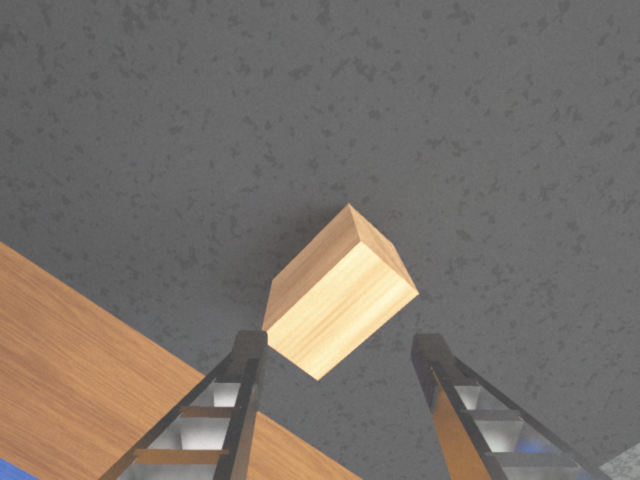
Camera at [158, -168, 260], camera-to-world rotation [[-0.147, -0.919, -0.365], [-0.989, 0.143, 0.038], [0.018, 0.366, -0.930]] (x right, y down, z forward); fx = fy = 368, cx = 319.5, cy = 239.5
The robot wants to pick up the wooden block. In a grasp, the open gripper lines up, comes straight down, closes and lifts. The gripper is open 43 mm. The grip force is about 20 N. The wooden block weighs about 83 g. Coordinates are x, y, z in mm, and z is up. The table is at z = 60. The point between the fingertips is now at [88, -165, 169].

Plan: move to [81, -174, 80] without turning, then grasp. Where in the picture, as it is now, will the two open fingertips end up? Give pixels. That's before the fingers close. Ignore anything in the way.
[307, 246] and [387, 248]

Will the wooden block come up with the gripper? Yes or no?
No

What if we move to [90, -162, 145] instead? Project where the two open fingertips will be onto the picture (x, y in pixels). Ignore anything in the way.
[265, 297] and [386, 300]

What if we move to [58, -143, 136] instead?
[240, 360] and [343, 361]
